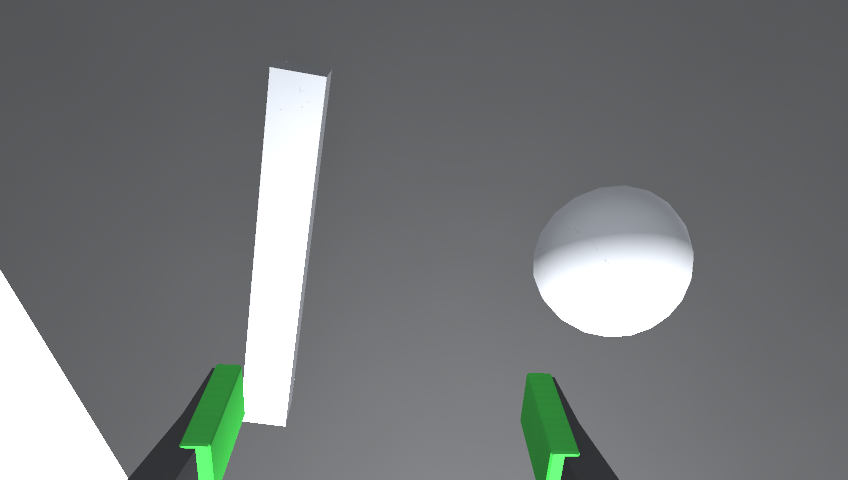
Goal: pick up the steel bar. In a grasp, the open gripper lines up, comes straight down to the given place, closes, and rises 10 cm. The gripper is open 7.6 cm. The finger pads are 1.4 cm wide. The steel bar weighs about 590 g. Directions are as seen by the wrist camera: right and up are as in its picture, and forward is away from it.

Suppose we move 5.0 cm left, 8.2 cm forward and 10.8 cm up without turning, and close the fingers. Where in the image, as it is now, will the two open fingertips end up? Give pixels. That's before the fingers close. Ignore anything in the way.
(175, 71) and (366, 81)

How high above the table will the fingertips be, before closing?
1.2 cm

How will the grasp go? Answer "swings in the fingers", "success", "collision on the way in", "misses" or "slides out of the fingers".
swings in the fingers

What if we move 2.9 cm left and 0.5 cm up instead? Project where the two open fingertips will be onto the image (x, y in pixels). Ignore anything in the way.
(135, 372) and (417, 380)

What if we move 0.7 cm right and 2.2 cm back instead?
(245, 412) and (565, 420)

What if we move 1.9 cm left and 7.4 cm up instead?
(174, 116) and (455, 130)

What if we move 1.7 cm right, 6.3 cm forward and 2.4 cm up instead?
(337, 283) and (542, 290)

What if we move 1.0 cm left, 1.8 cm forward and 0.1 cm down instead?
(226, 378) and (479, 384)

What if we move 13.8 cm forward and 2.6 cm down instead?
(324, 377) and (479, 381)

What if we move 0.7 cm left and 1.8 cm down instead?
(216, 455) and (496, 461)

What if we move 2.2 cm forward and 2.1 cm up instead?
(263, 304) and (512, 312)
